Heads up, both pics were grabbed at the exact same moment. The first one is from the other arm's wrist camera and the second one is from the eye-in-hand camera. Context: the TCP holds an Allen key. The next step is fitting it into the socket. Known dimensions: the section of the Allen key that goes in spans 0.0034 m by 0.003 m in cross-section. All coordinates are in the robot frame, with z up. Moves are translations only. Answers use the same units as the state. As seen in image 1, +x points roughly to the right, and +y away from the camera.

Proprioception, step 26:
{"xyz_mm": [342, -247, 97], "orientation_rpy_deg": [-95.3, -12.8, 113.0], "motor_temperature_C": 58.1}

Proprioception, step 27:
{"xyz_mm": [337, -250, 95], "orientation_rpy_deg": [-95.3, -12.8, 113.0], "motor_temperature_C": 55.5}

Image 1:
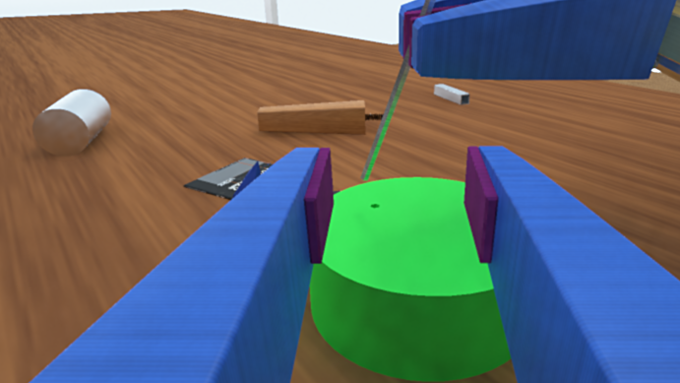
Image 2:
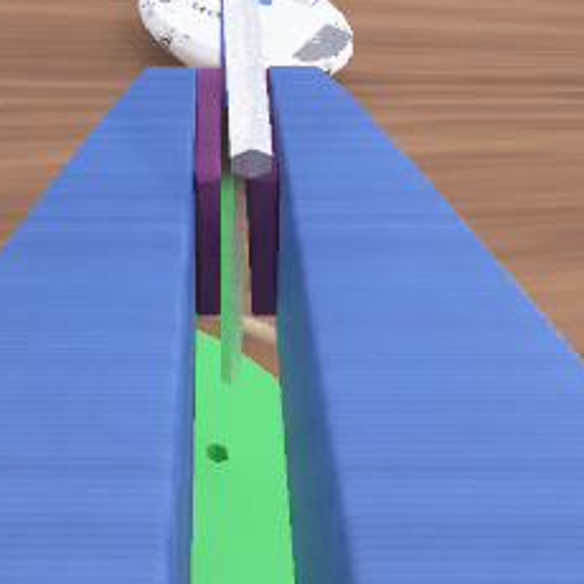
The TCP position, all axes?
[337, -250, 95]
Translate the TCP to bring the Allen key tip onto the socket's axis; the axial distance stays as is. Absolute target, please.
[341, -248, 95]
